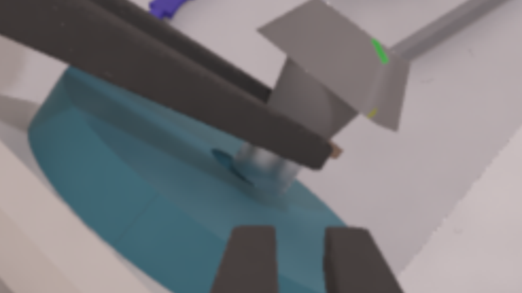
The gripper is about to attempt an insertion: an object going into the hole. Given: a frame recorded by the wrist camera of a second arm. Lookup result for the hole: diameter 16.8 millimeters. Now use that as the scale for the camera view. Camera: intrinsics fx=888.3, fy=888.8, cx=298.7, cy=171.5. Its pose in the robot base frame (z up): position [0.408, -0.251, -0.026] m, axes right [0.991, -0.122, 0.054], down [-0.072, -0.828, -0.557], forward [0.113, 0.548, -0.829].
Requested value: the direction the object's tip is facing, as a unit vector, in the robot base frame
[-0.61, -0.48, -0.63]

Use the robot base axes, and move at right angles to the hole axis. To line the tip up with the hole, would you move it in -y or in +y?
+y

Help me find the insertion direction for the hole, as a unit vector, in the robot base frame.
[-0.61, -0.48, -0.63]

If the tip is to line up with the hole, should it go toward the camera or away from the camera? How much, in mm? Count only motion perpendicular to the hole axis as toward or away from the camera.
Can't tell exactly from this view: somewhere between 14.0 mm away and 25.0 mm away. A closer look or another angle would help.

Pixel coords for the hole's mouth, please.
[238, 168]

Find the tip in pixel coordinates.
[256, 178]

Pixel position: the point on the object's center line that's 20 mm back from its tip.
[305, 110]

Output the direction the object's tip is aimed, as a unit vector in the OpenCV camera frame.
[-0.58, 0.79, 0.18]

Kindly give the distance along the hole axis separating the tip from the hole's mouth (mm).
4.5

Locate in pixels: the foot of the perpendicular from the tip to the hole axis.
[248, 154]

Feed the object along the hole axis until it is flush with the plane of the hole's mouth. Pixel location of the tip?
[245, 193]

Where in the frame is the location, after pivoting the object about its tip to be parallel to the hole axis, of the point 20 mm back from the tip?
[305, 110]
